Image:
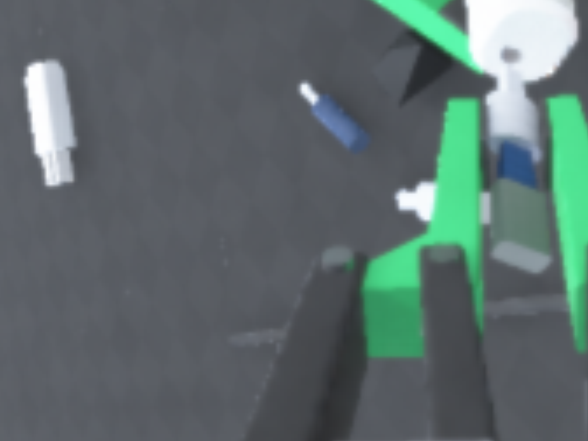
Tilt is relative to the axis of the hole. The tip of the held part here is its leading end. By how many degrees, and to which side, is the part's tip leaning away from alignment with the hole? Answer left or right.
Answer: 2.3 degrees, right
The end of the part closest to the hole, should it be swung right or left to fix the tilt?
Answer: It should be swung left.
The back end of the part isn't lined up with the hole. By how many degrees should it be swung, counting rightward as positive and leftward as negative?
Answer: +2.3°
